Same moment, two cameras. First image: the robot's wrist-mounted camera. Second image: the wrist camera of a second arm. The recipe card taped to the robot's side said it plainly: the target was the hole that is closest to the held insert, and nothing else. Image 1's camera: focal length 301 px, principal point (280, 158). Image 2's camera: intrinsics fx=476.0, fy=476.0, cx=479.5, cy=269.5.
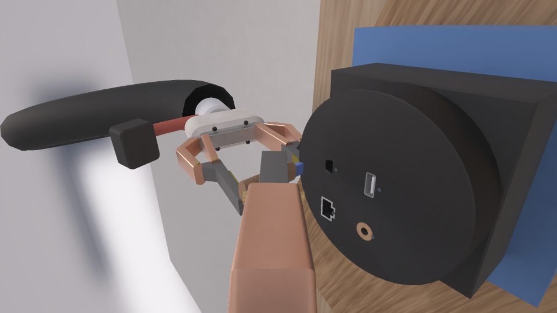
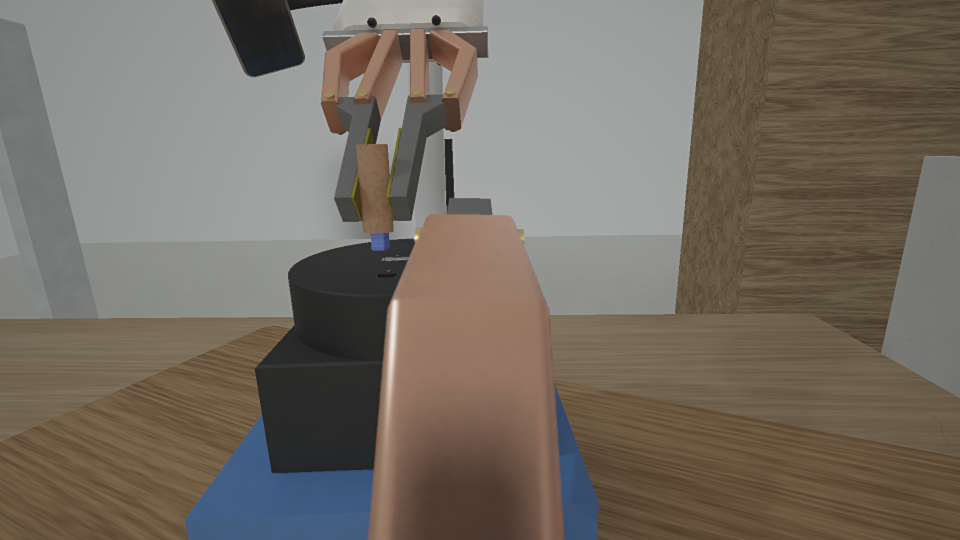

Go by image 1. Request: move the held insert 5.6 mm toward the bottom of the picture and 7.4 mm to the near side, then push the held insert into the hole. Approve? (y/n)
No. Roll the held insert 7° counterclockwise, as seen from its back end. Then make that move, and slide it straight in.
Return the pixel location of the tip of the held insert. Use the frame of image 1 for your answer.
(300, 167)
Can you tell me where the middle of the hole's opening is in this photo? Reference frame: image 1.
(328, 166)
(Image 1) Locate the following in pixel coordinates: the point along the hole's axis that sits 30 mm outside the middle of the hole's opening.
(289, 182)
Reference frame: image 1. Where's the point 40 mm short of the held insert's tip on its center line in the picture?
(243, 191)
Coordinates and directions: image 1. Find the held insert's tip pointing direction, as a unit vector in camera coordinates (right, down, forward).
[0.76, -0.29, 0.58]
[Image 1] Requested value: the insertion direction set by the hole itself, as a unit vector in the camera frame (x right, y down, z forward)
[0.78, -0.28, 0.56]
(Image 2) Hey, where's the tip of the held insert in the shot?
(379, 249)
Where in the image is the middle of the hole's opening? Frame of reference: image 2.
(386, 275)
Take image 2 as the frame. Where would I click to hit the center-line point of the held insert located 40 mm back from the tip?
(372, 146)
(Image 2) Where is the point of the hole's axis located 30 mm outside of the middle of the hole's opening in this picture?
(381, 205)
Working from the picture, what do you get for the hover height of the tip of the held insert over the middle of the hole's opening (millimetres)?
13.6 mm
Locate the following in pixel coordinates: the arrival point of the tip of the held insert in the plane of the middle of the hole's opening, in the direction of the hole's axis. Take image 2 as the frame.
(382, 281)
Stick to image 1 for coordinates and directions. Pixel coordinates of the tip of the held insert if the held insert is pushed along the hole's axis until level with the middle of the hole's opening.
(317, 160)
